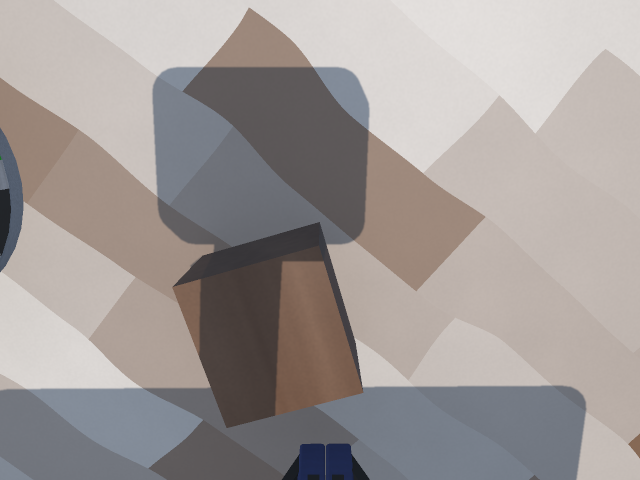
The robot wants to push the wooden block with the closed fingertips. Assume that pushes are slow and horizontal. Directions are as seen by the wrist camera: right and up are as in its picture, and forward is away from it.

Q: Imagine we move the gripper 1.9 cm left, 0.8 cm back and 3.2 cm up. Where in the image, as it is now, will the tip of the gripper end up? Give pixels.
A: [248, 346]

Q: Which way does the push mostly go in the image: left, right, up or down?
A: up

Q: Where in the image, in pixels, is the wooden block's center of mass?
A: [276, 318]

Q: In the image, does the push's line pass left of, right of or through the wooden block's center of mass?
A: Left of it

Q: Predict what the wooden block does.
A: It slides, and turns clockwise by about 20° (seen from above).
